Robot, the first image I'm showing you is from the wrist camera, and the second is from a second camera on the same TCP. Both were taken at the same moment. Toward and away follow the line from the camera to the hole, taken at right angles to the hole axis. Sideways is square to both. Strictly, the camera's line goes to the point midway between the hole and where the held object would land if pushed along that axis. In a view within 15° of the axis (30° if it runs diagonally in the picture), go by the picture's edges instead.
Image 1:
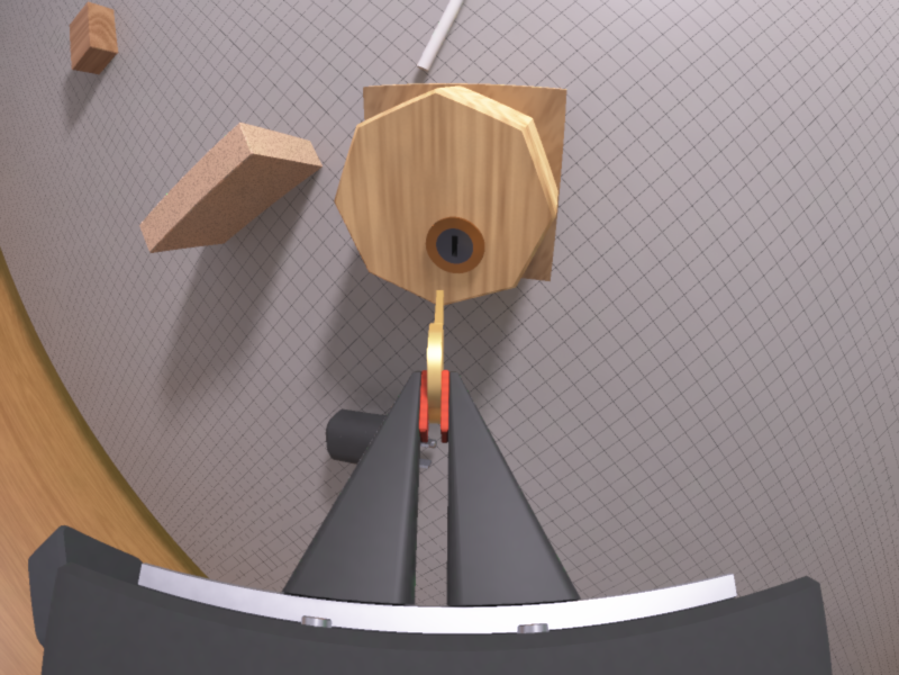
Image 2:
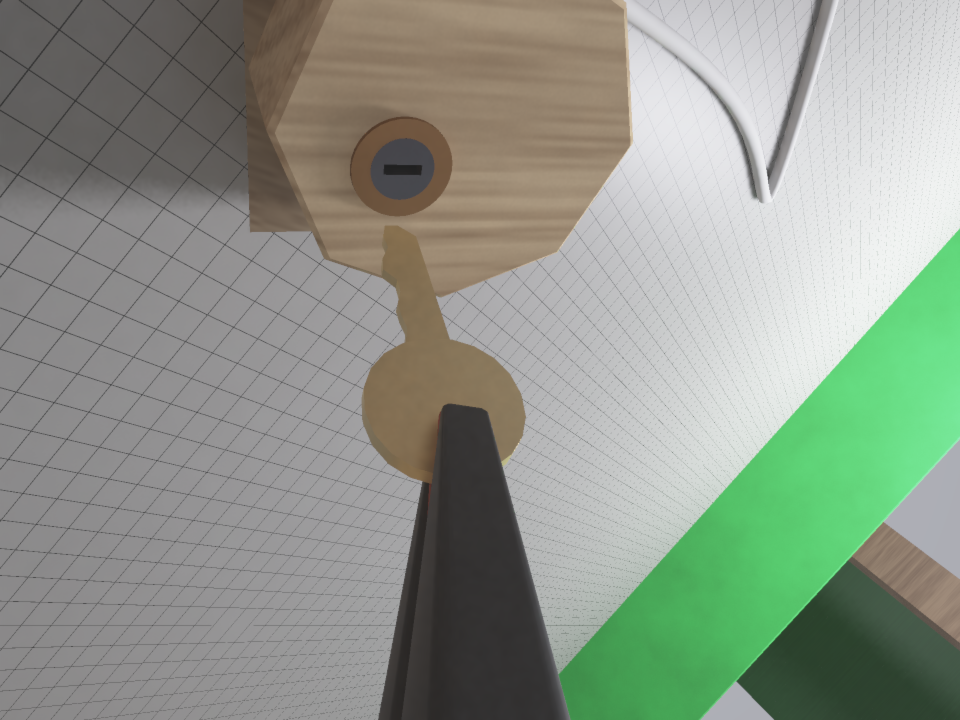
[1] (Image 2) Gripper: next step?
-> Swing the grasped component's rear end 7° right and 11° closer to the camera, pivoting on its tip. Shift the grasped component 7.9 mm right and 3.7 mm farther from the camera. Then guide it straight in.
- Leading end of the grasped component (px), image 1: (440, 297)
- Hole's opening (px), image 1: (454, 246)
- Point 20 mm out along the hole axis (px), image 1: (440, 268)
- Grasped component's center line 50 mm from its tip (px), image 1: (435, 396)
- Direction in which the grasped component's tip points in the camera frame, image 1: [0.01, -0.56, 0.83]
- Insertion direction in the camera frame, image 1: [0.24, -0.54, 0.80]
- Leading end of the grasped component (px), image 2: (390, 229)
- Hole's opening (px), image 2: (402, 169)
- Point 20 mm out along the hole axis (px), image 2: (428, 214)
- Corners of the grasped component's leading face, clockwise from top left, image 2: (384, 225), (397, 225), (395, 233), (383, 234)
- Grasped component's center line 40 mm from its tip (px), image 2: (442, 402)
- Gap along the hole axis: 24.4 mm
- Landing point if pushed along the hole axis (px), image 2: (363, 173)
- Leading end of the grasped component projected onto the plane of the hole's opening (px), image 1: (456, 267)
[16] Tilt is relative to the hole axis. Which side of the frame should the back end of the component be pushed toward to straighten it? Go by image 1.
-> Left
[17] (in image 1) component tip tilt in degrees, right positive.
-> -12
